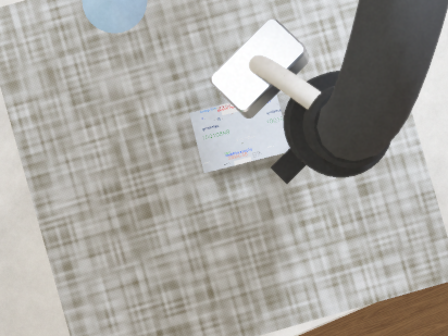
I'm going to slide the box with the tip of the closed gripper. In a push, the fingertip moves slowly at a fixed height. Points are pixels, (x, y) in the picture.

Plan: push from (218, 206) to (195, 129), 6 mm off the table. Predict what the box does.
It slides, and turns clockwise by about 50° (seen from above).
